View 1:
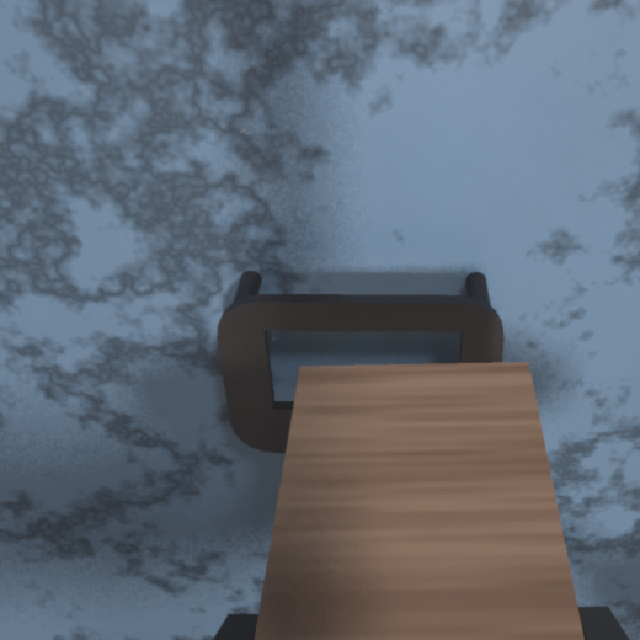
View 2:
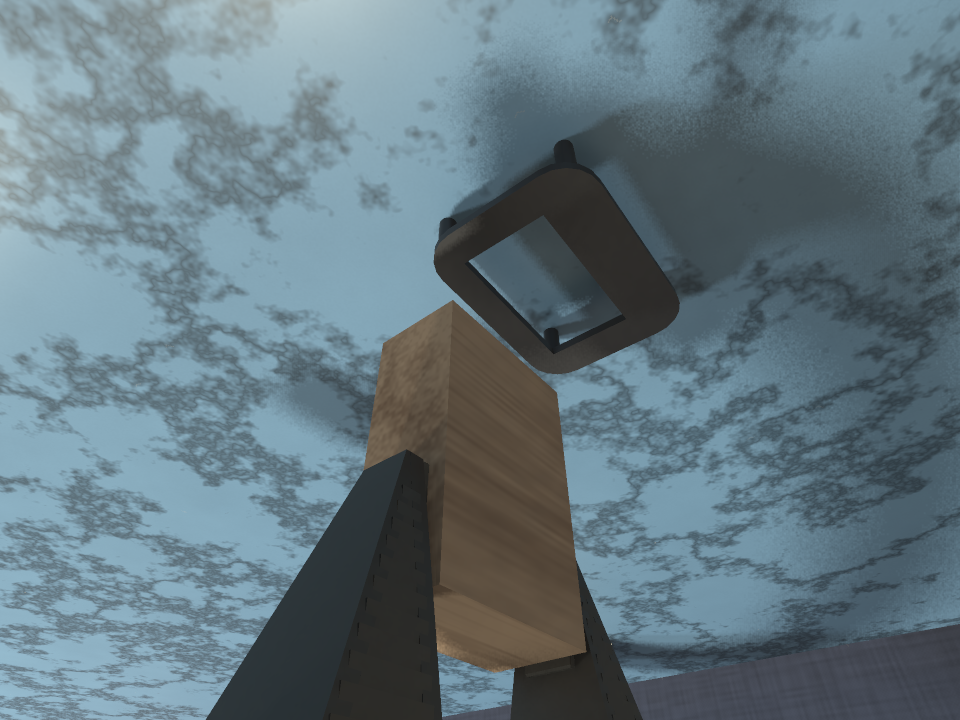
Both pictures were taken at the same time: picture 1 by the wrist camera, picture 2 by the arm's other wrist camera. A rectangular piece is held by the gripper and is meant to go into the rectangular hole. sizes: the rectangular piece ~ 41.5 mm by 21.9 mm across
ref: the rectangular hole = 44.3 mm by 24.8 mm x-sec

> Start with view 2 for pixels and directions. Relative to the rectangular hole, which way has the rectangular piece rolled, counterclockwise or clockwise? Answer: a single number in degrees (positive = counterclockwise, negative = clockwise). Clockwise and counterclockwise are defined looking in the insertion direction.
2

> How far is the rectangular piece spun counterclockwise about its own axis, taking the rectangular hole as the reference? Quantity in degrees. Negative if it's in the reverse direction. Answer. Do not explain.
2

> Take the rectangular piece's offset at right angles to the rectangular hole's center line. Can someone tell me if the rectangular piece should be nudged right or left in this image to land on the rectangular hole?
It should be nudged right.

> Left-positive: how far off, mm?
20.7 mm

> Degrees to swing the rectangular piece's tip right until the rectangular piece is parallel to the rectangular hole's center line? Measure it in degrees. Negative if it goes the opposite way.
0
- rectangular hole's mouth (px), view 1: (364, 372)
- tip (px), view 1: (415, 406)
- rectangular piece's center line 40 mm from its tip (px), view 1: (418, 619)
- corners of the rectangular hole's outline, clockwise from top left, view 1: (264, 331), (462, 332), (457, 410), (273, 409)
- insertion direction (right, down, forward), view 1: [-0.02, -0.52, 0.86]
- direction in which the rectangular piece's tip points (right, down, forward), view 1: [-0.02, -0.52, 0.86]
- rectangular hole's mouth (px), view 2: (549, 292)
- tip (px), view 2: (474, 369)
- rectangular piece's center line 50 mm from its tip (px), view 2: (472, 563)
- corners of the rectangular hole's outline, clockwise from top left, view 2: (464, 263), (543, 215), (626, 319), (553, 354)
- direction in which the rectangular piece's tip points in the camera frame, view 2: [0.00, -0.74, 0.67]
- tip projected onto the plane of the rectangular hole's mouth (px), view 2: (474, 297)
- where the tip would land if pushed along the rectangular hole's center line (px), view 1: (413, 314)

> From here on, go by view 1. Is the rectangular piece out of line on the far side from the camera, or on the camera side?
On the camera side, 17.7 mm.

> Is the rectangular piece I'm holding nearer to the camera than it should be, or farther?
It's nearer than it should be.
